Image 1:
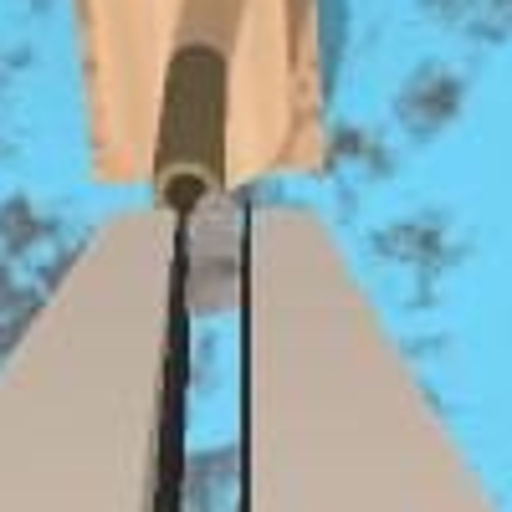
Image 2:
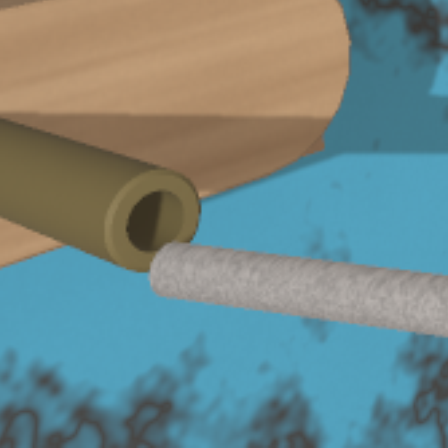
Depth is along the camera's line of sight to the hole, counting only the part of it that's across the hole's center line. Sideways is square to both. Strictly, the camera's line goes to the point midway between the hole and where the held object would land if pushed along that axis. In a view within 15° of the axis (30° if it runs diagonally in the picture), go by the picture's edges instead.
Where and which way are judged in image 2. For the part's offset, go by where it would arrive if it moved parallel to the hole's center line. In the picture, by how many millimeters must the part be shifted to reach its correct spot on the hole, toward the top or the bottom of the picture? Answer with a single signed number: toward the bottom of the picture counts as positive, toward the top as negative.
-3 mm
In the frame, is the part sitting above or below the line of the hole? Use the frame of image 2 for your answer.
Below
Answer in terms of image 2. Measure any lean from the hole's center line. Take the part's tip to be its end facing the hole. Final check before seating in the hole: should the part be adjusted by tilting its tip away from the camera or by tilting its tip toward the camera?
It should be adjusted by tilting its tip 16.9° away from the camera.
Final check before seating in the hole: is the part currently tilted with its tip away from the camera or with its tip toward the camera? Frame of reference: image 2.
It is tilted with its tip 16.9° toward the camera.
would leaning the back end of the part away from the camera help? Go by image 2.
no
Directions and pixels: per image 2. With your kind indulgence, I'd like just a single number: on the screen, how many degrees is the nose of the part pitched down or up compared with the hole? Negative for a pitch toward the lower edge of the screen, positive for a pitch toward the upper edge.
-9.4°
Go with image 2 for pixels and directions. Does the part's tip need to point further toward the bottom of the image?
No
